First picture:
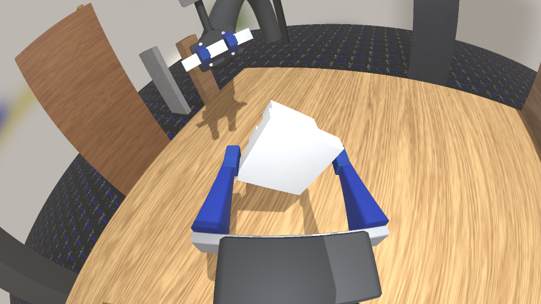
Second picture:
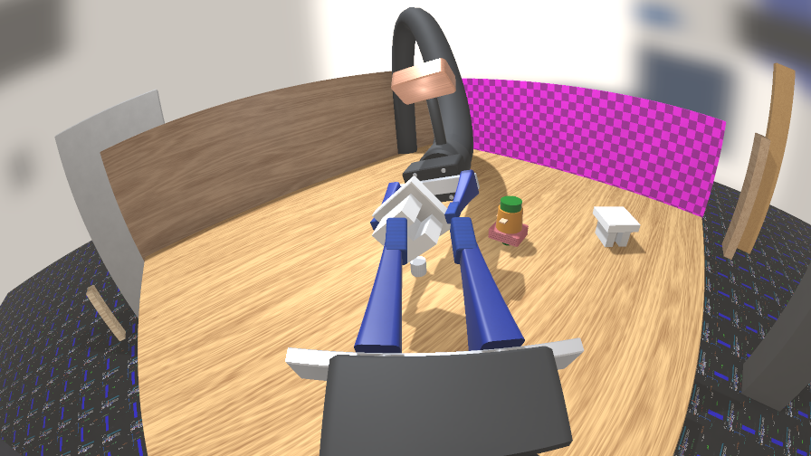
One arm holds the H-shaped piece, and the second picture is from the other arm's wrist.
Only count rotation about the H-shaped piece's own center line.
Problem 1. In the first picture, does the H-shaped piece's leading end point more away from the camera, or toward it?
Away

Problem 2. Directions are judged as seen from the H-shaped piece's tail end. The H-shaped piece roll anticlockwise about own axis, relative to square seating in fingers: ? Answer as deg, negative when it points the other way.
-28

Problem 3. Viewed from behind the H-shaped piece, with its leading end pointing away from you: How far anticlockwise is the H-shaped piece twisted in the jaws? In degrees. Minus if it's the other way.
-28

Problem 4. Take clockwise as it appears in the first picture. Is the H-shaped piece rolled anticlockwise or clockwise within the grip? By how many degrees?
28 deg clockwise

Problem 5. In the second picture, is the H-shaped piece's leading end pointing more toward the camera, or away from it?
Toward
